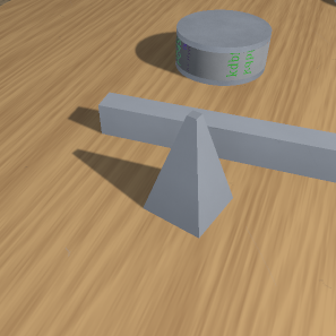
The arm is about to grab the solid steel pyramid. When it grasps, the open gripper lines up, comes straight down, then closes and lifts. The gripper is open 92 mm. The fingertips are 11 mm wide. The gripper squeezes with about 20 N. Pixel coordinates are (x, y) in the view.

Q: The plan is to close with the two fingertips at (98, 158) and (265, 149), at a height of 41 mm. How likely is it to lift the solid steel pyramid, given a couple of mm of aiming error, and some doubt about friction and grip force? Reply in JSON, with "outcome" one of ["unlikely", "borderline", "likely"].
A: {"outcome": "borderline"}
